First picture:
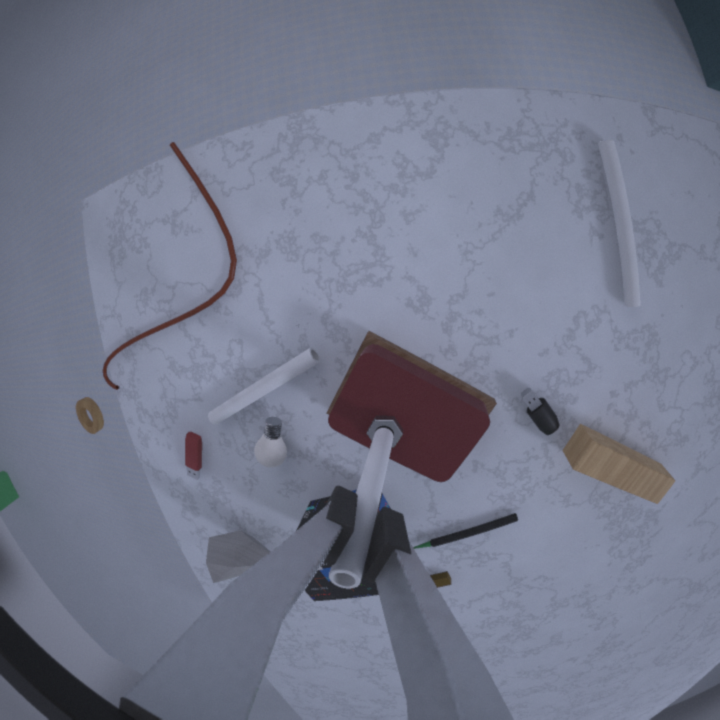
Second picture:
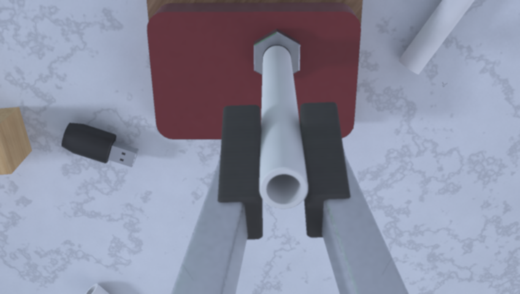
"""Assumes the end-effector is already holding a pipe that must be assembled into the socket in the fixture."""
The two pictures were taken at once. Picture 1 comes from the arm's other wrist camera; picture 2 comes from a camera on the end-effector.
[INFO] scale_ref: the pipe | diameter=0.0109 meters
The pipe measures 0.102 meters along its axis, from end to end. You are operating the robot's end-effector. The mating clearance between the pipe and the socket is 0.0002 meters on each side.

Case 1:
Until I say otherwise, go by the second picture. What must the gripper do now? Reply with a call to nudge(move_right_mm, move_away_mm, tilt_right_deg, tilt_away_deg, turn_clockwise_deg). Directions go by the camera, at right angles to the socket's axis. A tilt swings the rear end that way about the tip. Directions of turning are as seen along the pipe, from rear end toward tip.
nudge(0.0, 0.2, 0, 0, 0)
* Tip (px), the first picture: [383, 436]
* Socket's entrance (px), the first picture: [384, 434]
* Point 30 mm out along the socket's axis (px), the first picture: [376, 463]
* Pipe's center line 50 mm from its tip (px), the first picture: [369, 490]
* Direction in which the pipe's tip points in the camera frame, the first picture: [0.19, -0.30, 0.94]
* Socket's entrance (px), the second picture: [276, 58]
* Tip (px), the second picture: [276, 59]
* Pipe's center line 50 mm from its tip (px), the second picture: [279, 105]
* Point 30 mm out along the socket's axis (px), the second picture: [278, 83]
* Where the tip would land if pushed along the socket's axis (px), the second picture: [276, 57]
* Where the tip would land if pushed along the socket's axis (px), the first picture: [384, 434]
